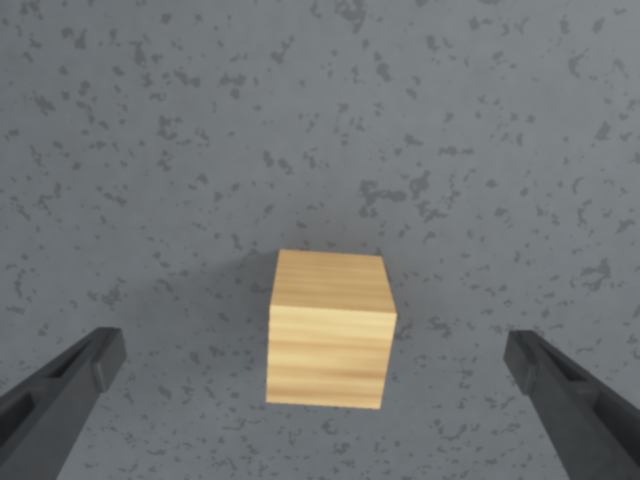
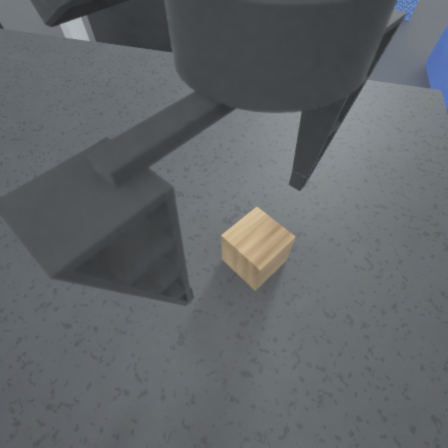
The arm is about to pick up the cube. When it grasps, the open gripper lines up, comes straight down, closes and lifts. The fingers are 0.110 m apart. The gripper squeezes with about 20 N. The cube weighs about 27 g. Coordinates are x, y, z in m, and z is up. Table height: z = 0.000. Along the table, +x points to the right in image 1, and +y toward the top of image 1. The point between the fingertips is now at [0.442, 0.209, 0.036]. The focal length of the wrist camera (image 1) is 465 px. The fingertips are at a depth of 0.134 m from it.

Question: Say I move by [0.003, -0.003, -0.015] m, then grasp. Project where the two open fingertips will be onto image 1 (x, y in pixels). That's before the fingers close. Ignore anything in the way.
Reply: [154, 321] and [496, 323]

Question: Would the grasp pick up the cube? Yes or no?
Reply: Yes

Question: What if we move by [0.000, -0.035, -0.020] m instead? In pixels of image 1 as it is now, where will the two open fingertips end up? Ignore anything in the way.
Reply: [163, 386] and [468, 388]

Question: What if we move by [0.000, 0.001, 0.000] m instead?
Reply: [124, 340] and [505, 343]

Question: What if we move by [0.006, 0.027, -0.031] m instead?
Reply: [164, 213] and [502, 216]

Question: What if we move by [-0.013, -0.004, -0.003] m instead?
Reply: [86, 347] and [454, 349]

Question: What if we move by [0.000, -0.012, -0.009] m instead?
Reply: [143, 354] and [488, 356]
